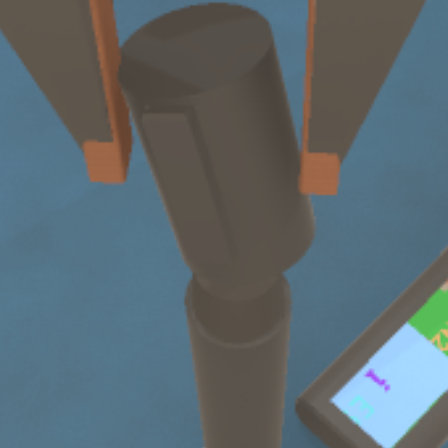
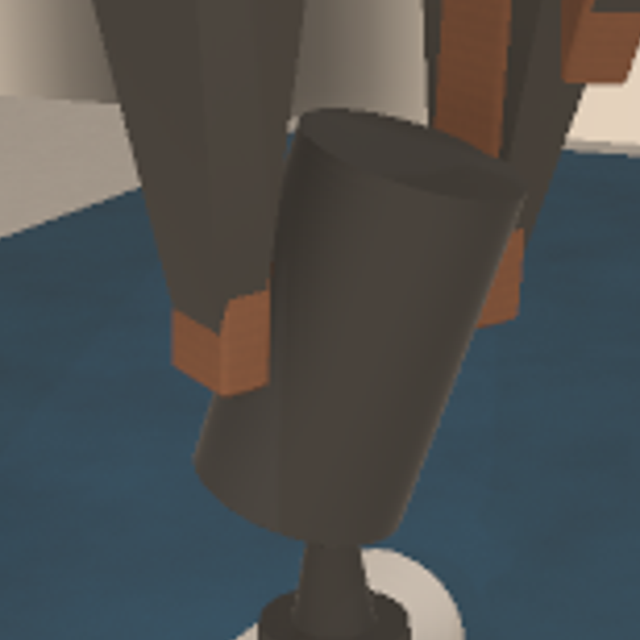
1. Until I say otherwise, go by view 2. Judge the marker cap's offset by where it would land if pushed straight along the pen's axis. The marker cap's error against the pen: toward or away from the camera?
Away

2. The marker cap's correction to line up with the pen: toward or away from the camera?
Toward

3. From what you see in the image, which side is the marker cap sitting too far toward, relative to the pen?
The left

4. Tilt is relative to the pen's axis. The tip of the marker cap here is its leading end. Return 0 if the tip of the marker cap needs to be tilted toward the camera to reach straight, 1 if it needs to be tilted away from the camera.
0

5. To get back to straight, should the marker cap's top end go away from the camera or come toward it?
Away

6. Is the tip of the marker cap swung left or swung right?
It's swung left.

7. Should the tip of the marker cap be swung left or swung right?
It should be swung right.
